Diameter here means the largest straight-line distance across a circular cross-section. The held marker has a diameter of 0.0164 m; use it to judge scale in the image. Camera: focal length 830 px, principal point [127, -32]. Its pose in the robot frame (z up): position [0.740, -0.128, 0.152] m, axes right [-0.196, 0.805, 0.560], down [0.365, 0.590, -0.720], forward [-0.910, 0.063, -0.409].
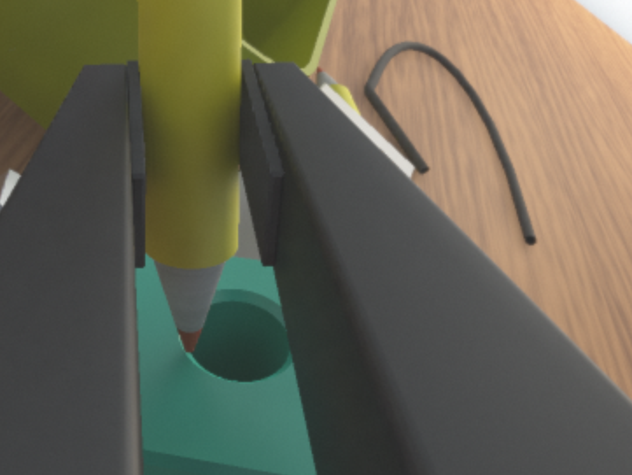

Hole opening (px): [238, 332]
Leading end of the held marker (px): [189, 349]
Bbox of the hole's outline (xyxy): [186, 294, 290, 375]
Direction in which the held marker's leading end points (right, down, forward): [0.01, 0.98, 0.21]
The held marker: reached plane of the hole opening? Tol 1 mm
Yes
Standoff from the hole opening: 0.3 mm
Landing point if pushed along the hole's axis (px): [189, 350]
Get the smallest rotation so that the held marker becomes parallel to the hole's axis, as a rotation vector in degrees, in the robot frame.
[-3, 8, 5]
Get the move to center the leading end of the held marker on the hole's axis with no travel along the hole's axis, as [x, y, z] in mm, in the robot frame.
[-5.7, 6.6, 4.6]
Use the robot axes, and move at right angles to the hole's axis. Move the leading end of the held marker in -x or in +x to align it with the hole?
-x
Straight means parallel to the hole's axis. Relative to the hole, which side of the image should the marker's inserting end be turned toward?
Left
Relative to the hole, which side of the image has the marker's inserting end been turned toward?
Right
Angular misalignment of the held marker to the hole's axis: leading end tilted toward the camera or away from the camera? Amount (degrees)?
Toward, 10 deg
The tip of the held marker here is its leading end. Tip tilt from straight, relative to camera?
10° toward the camera.
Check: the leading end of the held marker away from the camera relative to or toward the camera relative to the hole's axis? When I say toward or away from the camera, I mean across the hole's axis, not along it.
Toward
